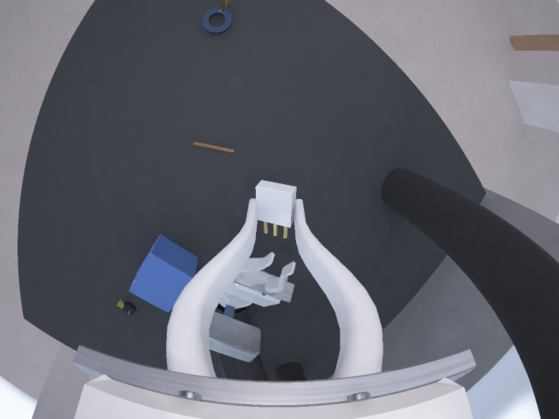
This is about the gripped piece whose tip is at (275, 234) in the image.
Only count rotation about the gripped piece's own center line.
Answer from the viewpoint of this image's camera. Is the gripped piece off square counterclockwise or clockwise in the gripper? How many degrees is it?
20 deg clockwise
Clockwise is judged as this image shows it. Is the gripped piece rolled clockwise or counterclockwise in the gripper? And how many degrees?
20 deg clockwise
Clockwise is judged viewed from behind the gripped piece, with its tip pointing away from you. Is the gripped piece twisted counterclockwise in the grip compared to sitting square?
No
